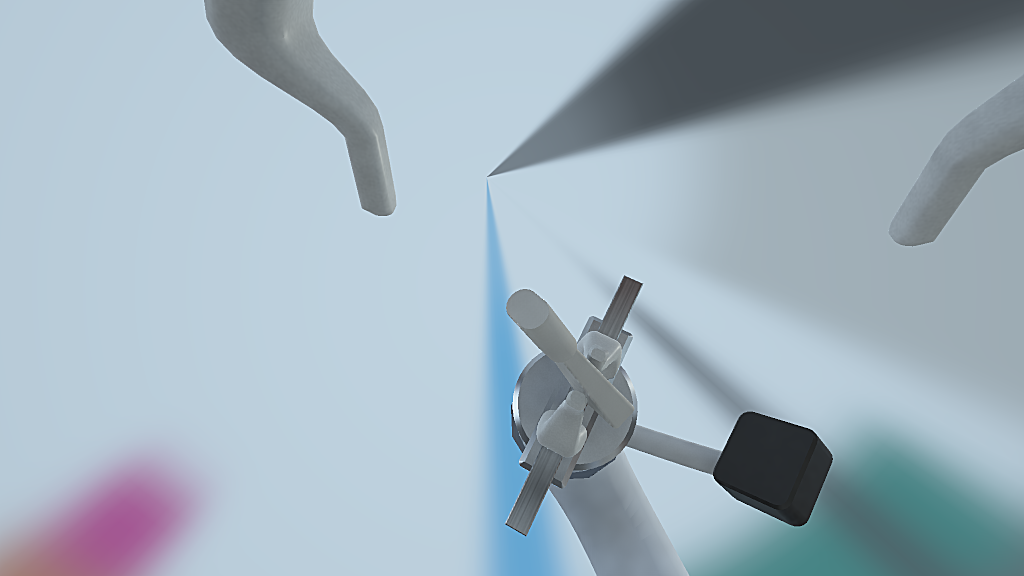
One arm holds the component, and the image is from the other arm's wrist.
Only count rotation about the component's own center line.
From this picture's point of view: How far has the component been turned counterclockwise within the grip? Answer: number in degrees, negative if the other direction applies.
-19

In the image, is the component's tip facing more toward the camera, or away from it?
Toward

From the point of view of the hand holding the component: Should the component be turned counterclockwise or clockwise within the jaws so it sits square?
Clockwise

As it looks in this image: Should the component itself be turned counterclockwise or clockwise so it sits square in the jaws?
Counterclockwise
